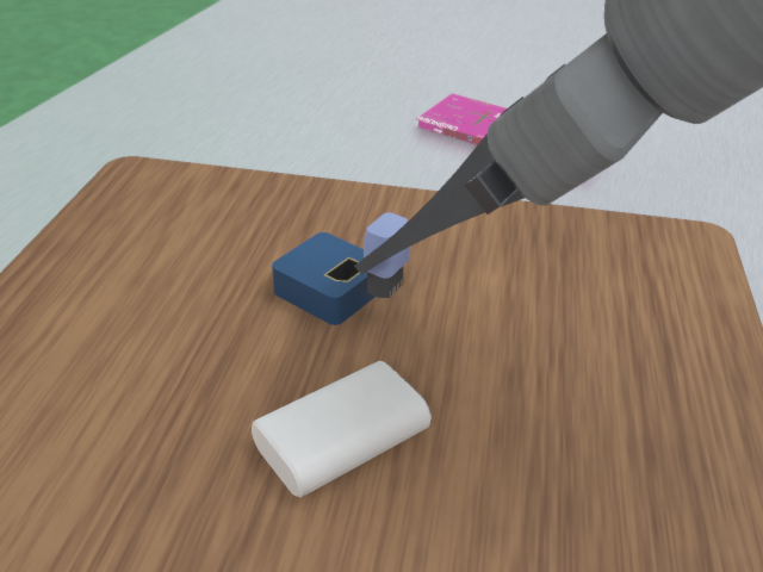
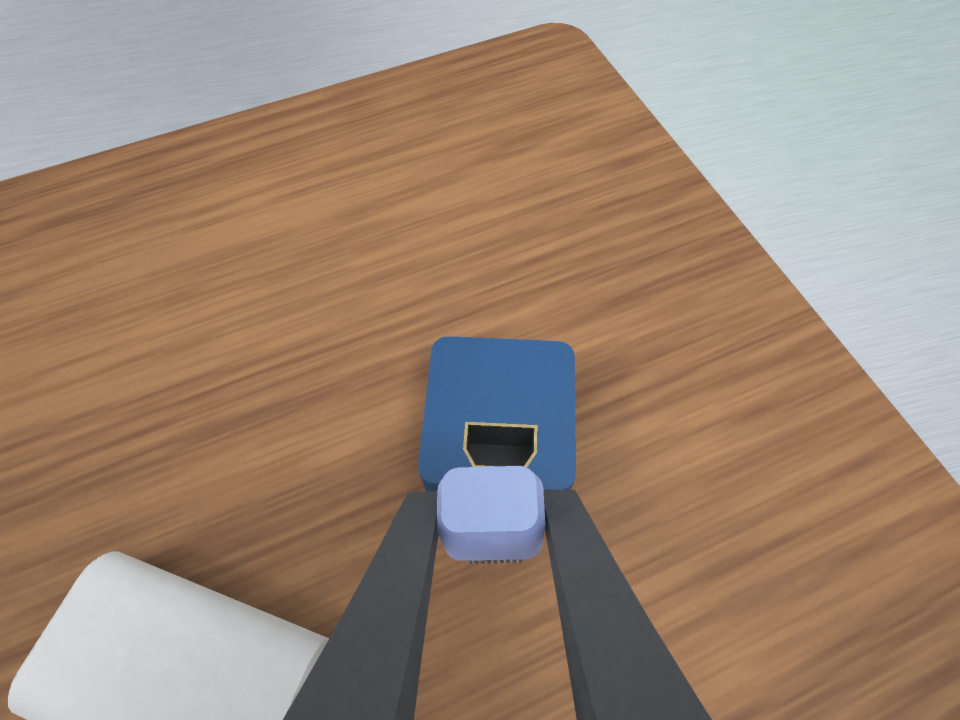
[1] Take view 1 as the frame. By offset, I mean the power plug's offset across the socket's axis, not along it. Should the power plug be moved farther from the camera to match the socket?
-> Yes

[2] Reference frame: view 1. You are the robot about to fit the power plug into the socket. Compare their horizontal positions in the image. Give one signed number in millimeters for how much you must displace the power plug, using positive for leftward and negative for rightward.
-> +18.5 mm

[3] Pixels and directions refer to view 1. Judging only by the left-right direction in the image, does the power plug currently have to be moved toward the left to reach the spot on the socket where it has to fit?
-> Yes

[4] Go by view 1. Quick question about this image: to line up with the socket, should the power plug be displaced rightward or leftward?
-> It should be displaced leftward.

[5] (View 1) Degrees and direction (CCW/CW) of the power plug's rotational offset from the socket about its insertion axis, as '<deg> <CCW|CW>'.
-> 4 CCW

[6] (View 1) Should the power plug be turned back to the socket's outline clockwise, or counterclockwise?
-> clockwise
